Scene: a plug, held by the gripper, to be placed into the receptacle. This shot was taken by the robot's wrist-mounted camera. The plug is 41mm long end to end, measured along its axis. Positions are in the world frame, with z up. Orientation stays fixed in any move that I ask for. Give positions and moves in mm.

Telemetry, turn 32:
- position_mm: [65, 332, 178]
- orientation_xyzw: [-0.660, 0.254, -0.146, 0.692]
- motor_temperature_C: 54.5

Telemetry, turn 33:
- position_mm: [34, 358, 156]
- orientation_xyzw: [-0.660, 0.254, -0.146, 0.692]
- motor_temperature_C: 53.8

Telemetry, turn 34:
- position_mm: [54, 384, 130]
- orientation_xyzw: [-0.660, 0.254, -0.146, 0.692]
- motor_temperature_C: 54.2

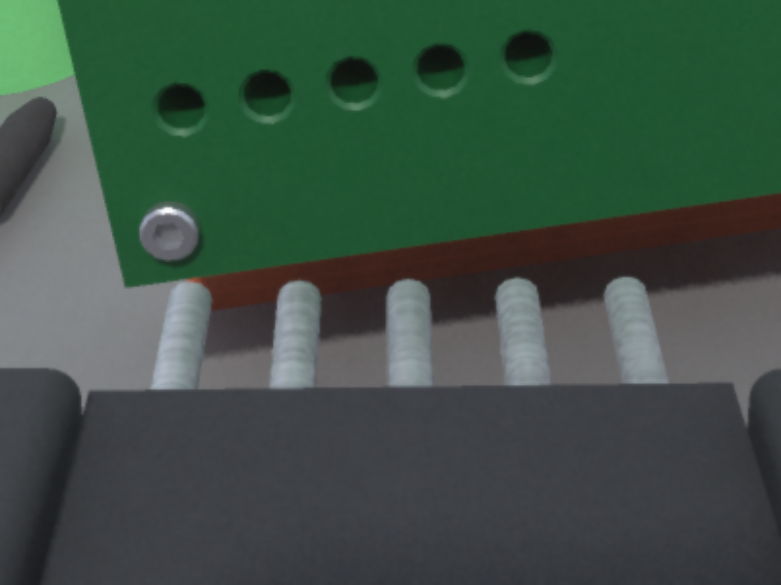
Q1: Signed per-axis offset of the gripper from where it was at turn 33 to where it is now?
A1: [20, 26, -26]
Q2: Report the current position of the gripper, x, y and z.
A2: [54, 384, 130]
